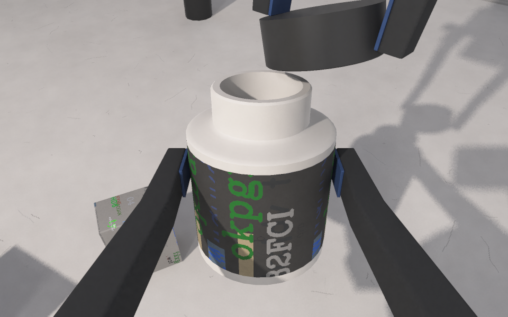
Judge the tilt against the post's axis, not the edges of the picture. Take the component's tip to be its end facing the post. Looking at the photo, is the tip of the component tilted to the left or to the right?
To the right.
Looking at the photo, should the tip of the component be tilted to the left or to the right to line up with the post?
To the left.
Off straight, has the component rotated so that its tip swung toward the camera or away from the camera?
Toward the camera
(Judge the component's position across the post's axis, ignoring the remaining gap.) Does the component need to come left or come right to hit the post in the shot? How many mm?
Left, 19.5 mm
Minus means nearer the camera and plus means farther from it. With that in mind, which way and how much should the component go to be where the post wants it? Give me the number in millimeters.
-2.3 mm
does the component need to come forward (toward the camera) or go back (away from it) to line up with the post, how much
forward, 2.3 mm
